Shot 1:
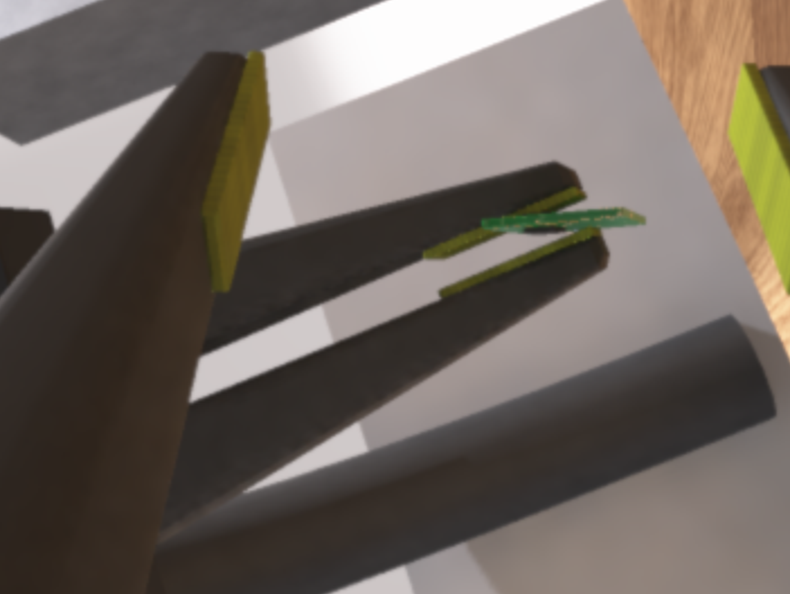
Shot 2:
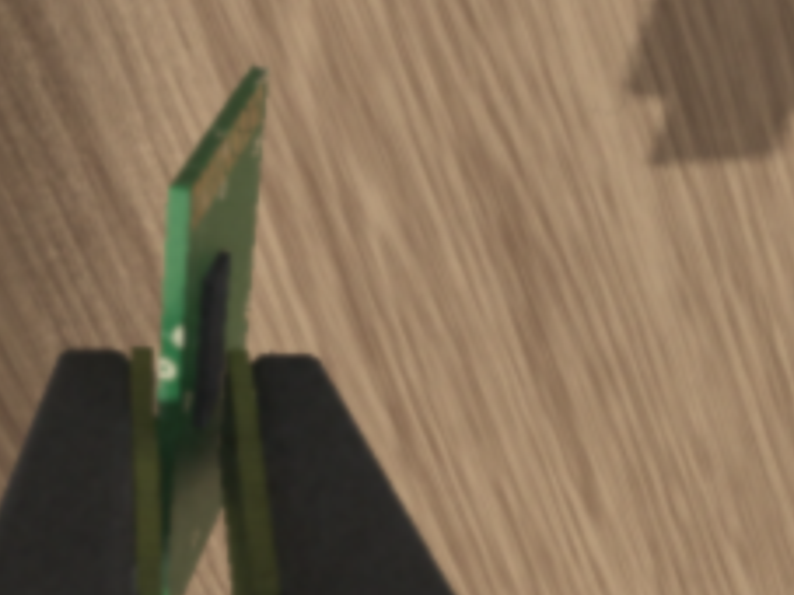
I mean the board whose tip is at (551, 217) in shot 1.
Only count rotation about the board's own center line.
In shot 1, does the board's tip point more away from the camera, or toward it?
toward

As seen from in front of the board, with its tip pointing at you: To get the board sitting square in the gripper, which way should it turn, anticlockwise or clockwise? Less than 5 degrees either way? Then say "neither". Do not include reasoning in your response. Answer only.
anticlockwise
